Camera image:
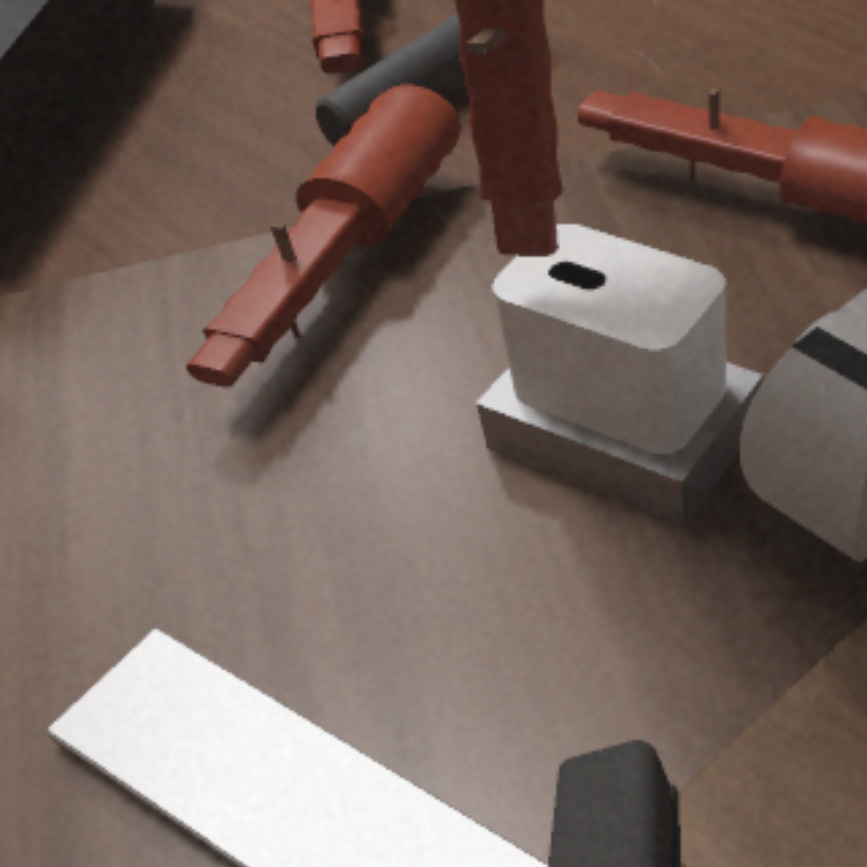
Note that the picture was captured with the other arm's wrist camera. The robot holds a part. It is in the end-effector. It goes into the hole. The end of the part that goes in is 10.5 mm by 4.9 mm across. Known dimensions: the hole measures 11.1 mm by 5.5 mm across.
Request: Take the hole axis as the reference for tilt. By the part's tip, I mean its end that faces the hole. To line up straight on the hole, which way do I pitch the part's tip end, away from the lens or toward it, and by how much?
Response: Away from the lens, 14°

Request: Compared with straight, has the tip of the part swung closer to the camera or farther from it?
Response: closer

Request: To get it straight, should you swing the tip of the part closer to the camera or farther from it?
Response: farther

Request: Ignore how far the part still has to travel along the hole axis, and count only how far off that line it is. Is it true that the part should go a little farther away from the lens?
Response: Yes

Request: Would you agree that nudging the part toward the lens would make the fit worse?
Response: Yes

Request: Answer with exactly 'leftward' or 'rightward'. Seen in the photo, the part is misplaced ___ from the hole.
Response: leftward

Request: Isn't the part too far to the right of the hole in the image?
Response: No

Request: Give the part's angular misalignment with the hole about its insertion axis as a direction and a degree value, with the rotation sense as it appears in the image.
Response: anticlockwise 17 deg

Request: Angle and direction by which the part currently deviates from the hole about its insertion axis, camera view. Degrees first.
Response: 17° counterclockwise

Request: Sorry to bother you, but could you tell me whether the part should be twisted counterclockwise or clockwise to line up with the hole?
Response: Clockwise

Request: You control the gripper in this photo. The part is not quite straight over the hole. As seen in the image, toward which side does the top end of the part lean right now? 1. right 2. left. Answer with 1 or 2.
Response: 1
